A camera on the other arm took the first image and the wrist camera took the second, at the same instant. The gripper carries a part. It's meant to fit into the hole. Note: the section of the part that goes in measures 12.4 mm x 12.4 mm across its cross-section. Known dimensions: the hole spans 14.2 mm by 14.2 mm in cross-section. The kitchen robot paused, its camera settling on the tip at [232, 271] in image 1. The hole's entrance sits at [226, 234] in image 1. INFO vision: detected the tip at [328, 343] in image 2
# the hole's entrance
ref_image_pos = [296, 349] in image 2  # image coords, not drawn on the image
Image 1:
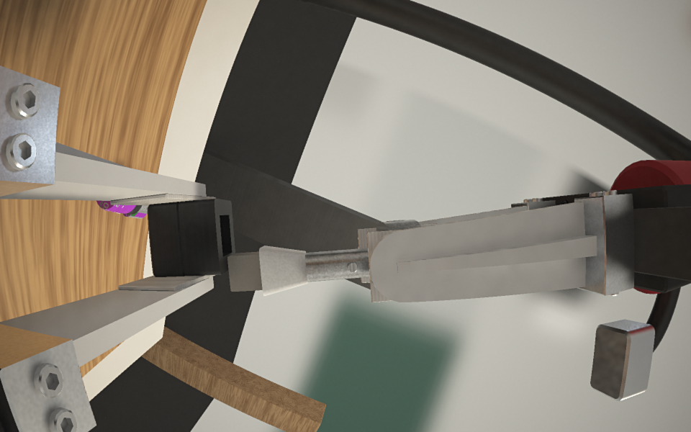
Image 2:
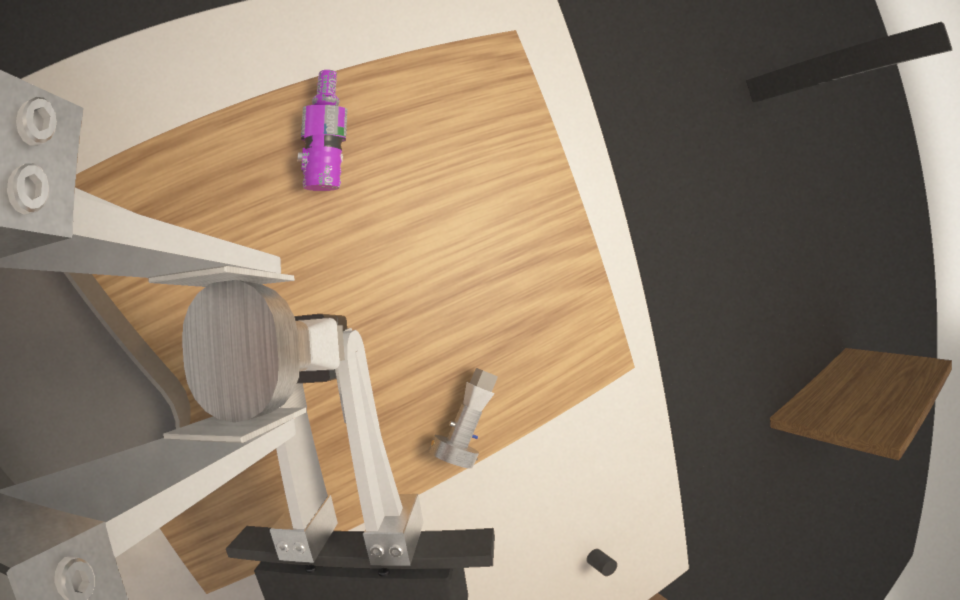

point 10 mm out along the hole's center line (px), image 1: [253, 233]
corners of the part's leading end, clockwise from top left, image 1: [227, 257], [234, 254], [237, 284], [230, 290]
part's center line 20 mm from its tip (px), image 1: [286, 268]
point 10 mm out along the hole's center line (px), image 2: [284, 350]
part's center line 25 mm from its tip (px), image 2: [299, 346]
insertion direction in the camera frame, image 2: [0.08, 0.06, 1.00]
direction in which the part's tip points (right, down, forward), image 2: [0.08, 0.06, 1.00]
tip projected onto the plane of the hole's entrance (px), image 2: [329, 343]
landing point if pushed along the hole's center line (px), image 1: [230, 271]
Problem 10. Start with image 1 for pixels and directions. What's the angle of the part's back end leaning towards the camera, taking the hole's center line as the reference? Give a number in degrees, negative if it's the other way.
0
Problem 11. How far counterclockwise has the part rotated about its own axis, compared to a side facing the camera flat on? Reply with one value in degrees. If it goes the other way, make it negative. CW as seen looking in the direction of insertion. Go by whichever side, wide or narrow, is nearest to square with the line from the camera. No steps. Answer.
7
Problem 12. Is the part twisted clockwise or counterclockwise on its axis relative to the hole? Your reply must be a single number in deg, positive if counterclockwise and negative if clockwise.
-1
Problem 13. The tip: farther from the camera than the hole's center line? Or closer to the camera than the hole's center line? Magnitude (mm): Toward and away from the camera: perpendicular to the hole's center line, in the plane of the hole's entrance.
2 mm farther
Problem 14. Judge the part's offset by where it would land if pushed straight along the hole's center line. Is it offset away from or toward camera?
Away
